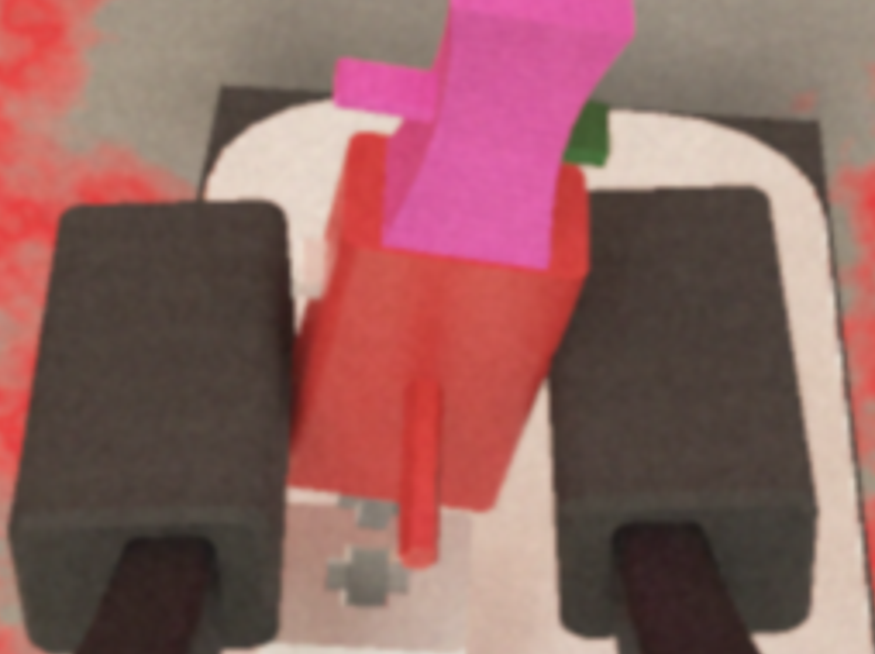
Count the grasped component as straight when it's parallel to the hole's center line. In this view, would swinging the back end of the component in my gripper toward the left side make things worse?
No
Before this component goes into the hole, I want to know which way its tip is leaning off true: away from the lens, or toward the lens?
Away from the lens
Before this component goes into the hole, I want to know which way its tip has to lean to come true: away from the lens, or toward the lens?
Toward the lens
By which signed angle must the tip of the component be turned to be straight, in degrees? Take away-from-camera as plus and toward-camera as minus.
-14°
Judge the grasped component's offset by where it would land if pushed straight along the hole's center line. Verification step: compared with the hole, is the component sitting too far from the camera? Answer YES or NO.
YES
